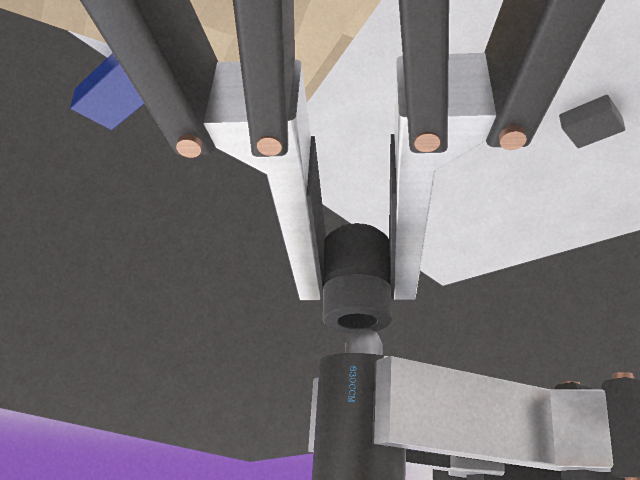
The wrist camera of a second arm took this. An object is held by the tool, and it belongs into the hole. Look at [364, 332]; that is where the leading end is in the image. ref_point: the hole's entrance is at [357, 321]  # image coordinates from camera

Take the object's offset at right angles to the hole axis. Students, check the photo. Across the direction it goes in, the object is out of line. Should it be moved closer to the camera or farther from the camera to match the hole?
Closer
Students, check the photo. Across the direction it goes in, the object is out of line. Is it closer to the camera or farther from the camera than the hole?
Farther
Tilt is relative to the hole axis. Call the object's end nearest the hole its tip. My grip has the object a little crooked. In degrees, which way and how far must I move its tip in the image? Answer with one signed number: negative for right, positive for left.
3°
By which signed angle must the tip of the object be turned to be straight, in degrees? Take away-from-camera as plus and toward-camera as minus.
+5°
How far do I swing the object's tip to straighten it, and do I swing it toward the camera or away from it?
5°, away from the camera
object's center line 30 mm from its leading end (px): [359, 461]
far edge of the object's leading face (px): [364, 336]
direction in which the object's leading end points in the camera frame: [0.07, -0.91, 0.41]
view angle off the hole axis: 68°
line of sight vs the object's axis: 74°
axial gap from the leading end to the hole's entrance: 2.0 mm
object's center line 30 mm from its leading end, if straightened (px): [365, 460]
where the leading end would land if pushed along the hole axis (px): [364, 325]
